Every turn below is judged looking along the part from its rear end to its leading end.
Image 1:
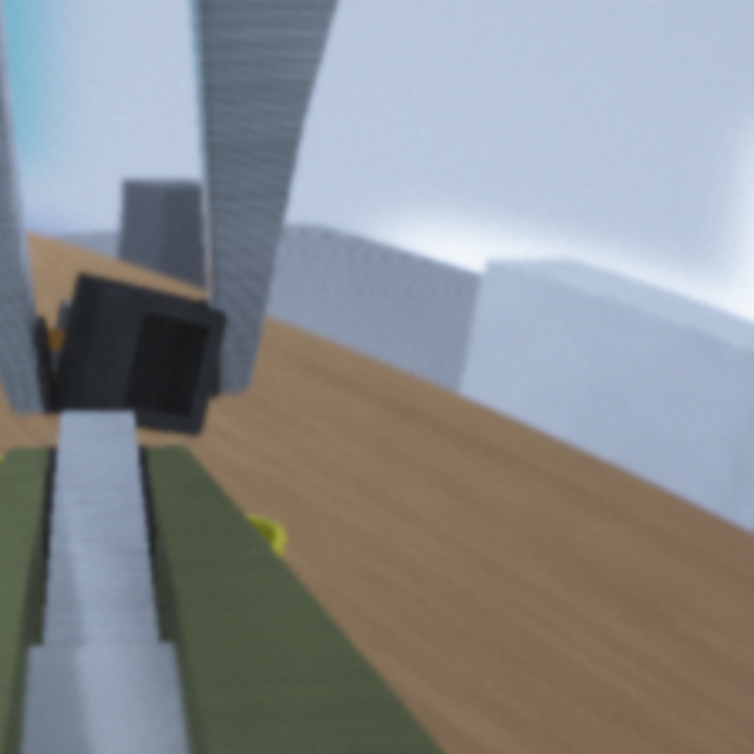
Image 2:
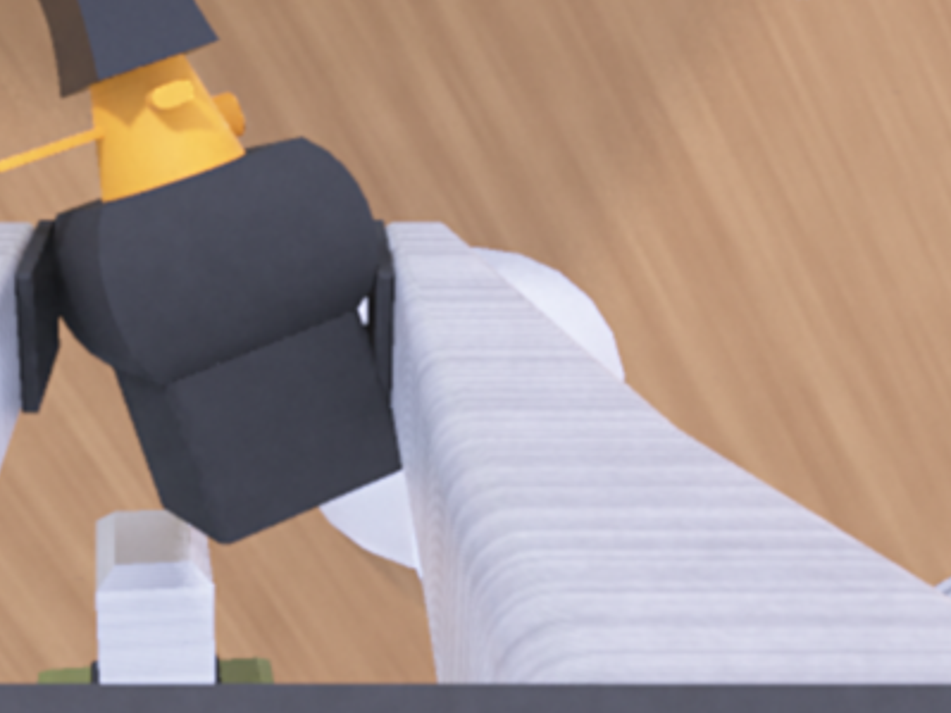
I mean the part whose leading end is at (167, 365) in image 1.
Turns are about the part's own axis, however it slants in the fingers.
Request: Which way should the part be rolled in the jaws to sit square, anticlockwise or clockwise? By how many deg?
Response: 19° clockwise
